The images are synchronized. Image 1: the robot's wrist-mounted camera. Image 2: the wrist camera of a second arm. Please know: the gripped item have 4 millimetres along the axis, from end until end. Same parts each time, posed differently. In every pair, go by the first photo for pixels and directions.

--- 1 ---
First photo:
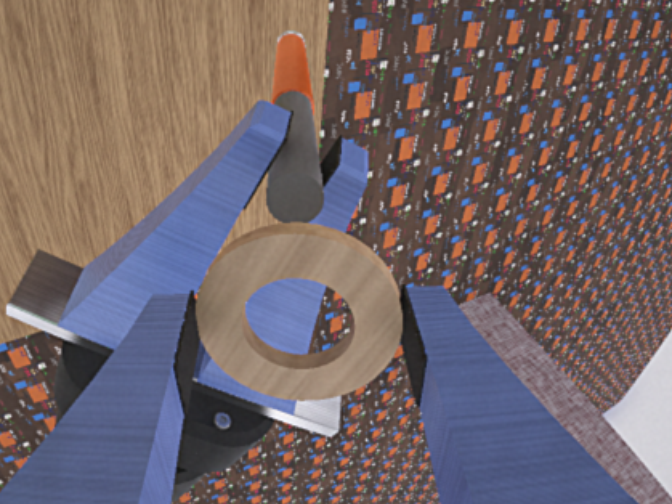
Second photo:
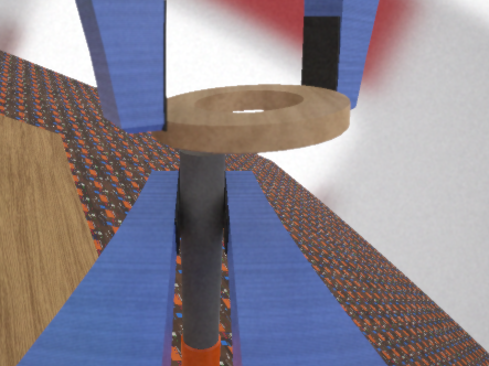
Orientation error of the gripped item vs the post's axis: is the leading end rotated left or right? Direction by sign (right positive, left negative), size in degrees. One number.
6
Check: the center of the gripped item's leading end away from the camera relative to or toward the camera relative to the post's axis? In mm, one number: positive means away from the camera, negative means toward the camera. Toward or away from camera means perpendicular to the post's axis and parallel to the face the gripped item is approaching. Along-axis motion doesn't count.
18.3
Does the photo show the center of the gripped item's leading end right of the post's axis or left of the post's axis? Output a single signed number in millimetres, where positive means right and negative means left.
0.2
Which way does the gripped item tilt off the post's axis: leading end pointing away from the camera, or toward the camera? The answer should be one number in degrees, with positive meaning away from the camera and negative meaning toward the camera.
1
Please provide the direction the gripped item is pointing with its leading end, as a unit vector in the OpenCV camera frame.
[0.07, -0.54, 0.84]

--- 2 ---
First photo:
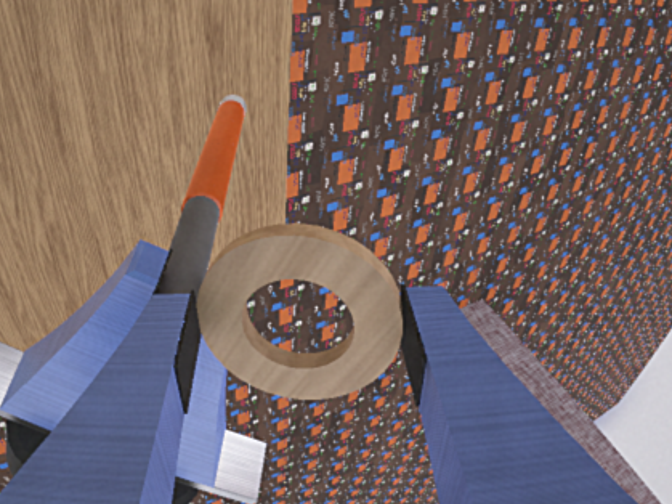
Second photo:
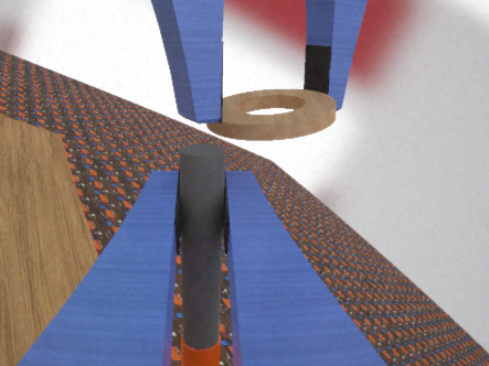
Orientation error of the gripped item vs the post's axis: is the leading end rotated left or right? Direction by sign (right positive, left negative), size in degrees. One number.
9
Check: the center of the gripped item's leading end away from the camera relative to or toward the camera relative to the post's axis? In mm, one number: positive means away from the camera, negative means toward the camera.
-14.5
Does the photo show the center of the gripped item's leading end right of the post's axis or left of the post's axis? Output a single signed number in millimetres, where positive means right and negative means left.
25.2
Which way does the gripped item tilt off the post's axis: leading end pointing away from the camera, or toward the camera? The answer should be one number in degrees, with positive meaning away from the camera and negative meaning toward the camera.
-2
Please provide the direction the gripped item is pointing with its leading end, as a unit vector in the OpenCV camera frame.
[0.13, -0.55, 0.82]

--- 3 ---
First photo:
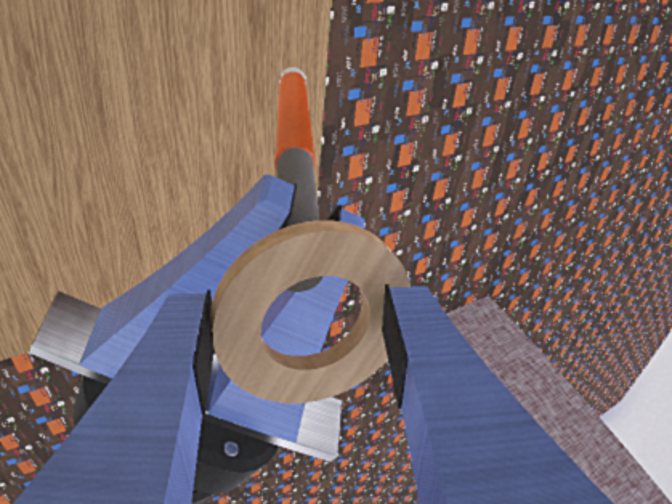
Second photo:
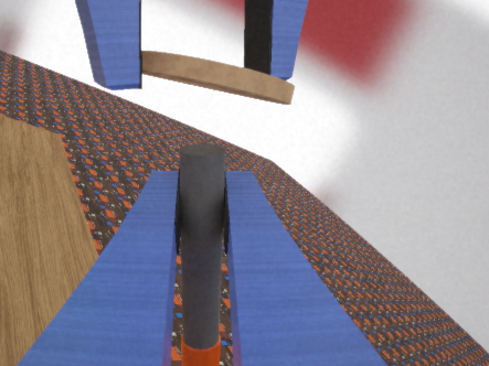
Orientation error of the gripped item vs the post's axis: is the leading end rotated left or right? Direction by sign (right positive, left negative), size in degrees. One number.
-14
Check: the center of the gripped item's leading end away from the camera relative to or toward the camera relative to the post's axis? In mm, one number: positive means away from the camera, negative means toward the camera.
0.0
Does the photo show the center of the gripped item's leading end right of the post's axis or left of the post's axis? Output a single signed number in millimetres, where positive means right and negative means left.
1.8
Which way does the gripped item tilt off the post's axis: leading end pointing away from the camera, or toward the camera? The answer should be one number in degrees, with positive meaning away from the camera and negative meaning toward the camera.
1
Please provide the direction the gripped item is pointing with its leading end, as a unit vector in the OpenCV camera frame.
[-0.27, -0.50, 0.82]

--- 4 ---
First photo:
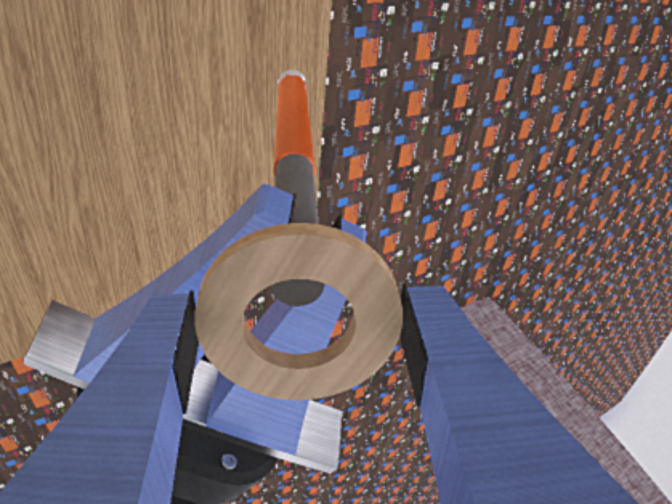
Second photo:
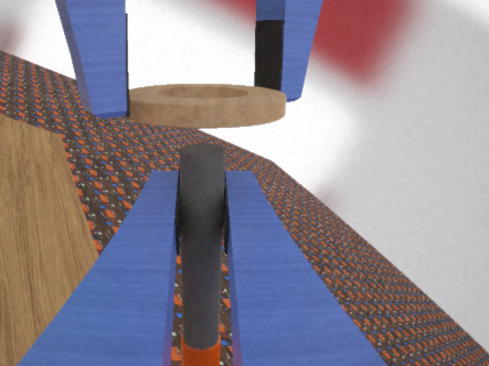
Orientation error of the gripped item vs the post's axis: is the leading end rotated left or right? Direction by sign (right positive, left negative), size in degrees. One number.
0
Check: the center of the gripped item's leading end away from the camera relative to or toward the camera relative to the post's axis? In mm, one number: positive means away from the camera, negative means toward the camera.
0.0
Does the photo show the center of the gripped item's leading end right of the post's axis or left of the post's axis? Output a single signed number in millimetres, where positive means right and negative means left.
0.0
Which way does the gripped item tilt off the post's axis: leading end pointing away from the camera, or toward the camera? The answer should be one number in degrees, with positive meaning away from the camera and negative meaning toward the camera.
0
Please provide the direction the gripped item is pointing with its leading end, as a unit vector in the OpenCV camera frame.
[-0.03, -0.55, 0.84]

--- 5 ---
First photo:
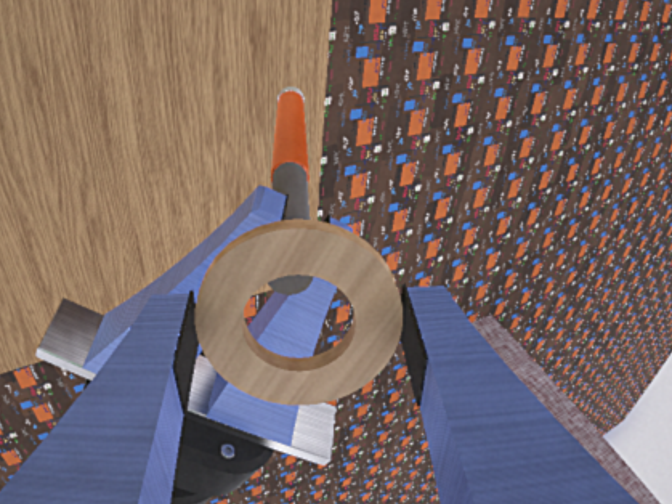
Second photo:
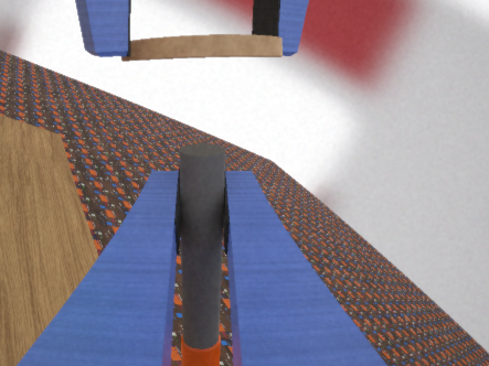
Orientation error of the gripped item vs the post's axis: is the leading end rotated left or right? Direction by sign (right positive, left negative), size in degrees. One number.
1
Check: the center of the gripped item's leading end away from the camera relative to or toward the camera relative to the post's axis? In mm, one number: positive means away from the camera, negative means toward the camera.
-4.3
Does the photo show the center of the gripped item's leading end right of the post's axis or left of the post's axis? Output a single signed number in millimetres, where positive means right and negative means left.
1.8
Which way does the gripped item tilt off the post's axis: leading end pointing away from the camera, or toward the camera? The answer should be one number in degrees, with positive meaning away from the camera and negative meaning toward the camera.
3
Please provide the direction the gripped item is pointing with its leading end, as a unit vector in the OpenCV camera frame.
[-0.01, -0.46, 0.89]
